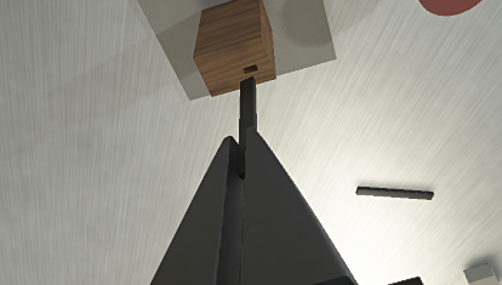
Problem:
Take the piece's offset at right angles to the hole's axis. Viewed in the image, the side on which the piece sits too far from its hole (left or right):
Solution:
Left
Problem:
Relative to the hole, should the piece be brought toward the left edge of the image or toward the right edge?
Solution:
It should be brought toward the right edge.
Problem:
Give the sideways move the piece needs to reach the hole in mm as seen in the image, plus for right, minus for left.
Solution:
+1 mm
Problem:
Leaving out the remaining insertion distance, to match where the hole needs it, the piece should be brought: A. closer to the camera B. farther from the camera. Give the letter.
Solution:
A
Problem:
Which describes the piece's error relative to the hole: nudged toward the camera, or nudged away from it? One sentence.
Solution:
It's nudged away from the camera.
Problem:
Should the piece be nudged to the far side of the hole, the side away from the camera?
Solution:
No
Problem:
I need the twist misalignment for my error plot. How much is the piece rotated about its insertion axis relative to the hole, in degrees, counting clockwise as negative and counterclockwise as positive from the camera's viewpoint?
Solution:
10°
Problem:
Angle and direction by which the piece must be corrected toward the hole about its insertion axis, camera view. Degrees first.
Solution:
10° clockwise
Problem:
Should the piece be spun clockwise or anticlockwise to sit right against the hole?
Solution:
clockwise
